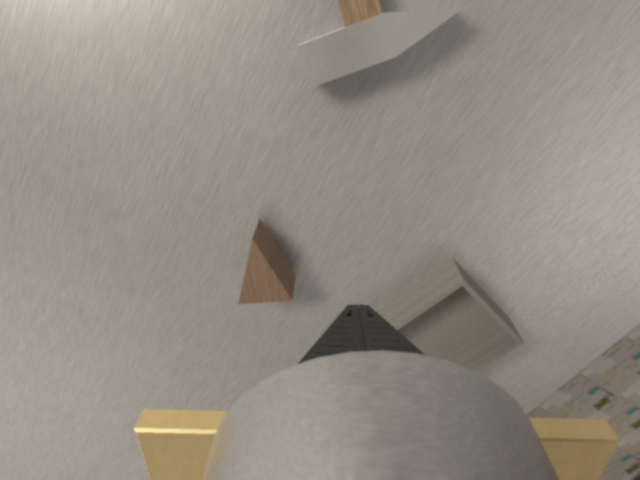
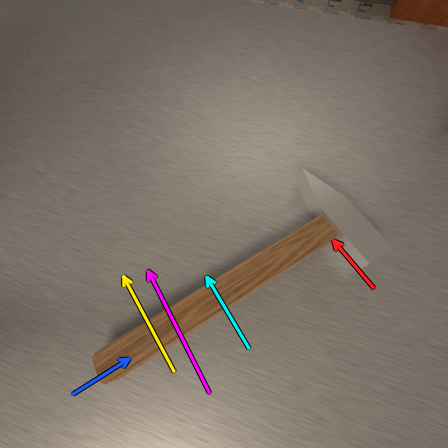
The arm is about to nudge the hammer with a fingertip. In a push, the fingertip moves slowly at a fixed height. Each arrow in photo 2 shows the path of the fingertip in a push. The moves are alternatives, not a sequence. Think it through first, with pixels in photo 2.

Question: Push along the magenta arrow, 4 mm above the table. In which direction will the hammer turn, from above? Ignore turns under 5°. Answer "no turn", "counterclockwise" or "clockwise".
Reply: Center of mass: [327, 231]
Path: [209, 392] to [148, 271]
Looking along the push, its line passes 149 mm left of the center of mass.
Pushing on the left turns it clockwise.
Answer: clockwise

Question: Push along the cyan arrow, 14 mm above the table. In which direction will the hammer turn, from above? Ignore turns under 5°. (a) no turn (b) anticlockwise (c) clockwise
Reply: Center of mass: [327, 231]
Path: [248, 348] to [207, 277]
Looking along the push, its line passes 110 mm left of the center of mass.
Pushing on the left turns it clockwise.
Answer: c

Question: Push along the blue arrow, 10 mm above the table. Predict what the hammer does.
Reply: Center of mass: [327, 231]
Path: [73, 393] to [128, 359]
Looking along the push, its line passes 1 mm right of the center of mass.
That leaves almost no lever to turn it.
Answer: It slides along with almost no turn.
